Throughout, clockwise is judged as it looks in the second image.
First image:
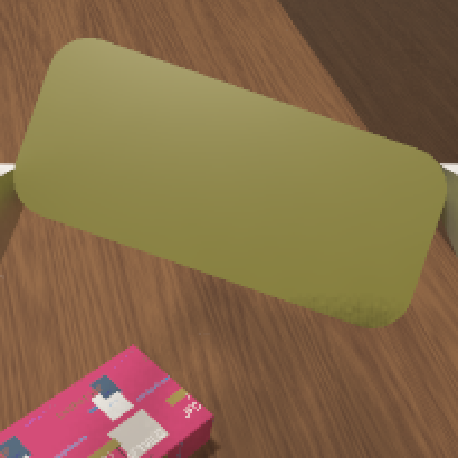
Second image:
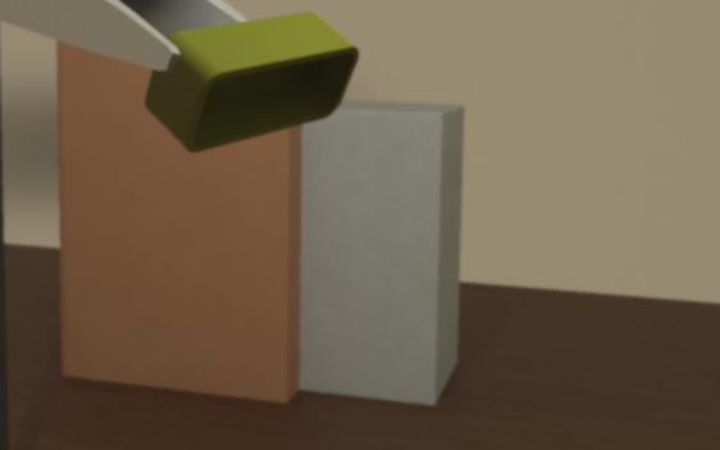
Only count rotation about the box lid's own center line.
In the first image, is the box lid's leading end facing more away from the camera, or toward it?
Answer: Away

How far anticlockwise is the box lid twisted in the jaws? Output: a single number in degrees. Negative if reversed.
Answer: 19
